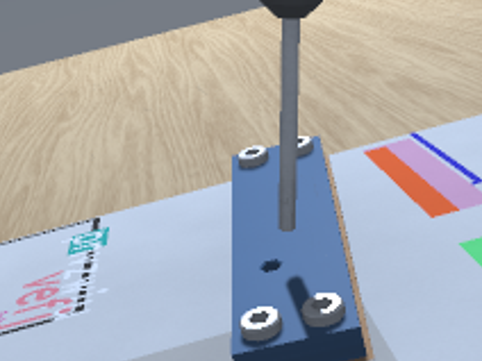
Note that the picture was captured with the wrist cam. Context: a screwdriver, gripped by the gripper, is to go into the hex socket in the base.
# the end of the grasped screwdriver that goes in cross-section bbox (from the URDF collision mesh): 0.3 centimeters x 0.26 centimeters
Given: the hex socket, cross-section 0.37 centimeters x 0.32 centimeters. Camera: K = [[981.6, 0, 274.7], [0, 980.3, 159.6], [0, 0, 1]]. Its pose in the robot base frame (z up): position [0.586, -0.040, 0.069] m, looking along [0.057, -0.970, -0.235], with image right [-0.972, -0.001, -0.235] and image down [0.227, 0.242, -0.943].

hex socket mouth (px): [270, 265]
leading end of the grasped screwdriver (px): [286, 229]
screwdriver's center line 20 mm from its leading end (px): [288, 119]
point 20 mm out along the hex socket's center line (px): [243, 166]
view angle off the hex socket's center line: 61°
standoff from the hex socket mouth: 0.0063 m
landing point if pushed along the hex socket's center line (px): [295, 259]
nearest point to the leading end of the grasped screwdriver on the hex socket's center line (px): [262, 235]
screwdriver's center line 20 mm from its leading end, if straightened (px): [259, 126]
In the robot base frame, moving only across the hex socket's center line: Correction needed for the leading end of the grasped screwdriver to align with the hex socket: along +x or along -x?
+x
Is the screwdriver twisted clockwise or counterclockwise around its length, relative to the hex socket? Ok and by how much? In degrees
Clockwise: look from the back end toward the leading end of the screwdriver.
Can't tell exactly from this view: probably between 14° clockwise and 48° counterclockwise. A closer look or another angle would help.
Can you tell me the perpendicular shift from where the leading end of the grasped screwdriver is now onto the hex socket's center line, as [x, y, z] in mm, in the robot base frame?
[4.4, 0.1, 0.0]
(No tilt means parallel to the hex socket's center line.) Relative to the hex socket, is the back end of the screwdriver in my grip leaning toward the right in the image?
Yes
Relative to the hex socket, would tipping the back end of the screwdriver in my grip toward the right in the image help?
No
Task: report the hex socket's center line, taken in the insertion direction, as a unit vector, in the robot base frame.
[0.00, -0.17, -0.99]
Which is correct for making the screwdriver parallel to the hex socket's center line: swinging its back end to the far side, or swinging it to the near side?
near side
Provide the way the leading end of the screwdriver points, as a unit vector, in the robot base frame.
[0.25, -0.07, -0.97]
